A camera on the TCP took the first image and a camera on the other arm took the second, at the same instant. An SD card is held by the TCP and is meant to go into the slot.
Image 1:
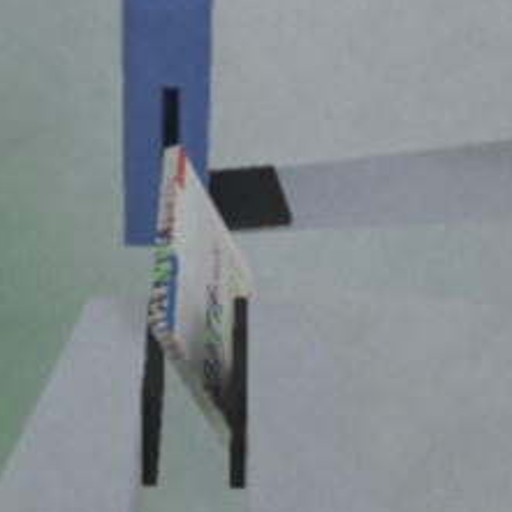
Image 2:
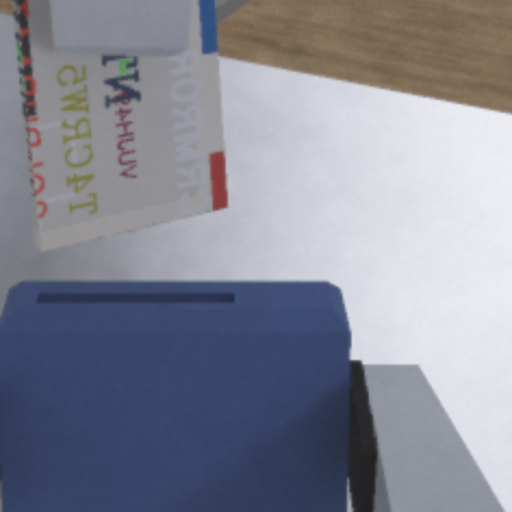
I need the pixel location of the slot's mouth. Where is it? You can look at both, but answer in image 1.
(170, 160)

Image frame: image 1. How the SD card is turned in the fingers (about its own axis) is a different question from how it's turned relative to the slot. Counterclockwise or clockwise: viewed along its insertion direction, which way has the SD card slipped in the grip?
It has slipped counterclockwise in the grip.

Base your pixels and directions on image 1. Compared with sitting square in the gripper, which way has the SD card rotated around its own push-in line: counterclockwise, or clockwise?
It has rotated counterclockwise, by 25 degrees.

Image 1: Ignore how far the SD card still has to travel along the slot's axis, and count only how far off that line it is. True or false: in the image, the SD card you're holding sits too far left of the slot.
False

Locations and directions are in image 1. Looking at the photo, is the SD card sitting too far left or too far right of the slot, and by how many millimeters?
Too far right, 6 mm

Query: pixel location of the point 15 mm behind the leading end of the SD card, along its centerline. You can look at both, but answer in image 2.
(124, 106)

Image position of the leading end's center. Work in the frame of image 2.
(134, 227)

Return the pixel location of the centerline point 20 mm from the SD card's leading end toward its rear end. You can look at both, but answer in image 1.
(204, 320)

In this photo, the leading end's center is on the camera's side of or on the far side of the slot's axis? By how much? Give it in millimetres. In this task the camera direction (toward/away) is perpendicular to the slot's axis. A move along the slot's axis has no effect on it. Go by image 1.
0 mm

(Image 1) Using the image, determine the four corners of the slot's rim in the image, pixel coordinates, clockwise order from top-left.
(161, 86), (180, 87), (178, 231), (160, 230)

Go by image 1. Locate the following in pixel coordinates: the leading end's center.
(209, 211)

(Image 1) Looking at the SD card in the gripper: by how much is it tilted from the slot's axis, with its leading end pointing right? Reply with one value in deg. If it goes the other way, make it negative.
0

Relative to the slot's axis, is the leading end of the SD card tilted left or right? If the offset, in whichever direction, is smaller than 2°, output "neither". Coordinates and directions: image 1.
neither

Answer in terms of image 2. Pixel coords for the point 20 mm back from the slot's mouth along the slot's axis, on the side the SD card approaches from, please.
(134, 145)

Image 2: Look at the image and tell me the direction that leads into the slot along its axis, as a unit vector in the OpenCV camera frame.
[0.00, 0.98, 0.20]

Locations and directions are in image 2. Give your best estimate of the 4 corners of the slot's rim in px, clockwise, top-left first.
(39, 292), (233, 292), (234, 302), (36, 302)

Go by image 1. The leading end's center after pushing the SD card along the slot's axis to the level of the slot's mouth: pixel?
(211, 161)

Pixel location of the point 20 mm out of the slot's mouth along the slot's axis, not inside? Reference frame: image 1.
(163, 250)

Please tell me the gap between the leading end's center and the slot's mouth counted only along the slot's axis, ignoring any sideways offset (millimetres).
12

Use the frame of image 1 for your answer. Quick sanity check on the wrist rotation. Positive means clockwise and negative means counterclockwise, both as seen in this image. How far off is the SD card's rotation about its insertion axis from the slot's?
-25°

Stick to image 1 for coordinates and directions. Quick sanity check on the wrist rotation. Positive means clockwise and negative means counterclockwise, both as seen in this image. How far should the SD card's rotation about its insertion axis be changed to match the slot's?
25°

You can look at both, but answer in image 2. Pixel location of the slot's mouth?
(136, 297)

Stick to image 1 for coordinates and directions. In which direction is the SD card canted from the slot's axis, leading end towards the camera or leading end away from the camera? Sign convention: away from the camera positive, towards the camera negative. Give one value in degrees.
-4

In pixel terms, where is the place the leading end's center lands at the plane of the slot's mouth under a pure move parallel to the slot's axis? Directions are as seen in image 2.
(135, 318)
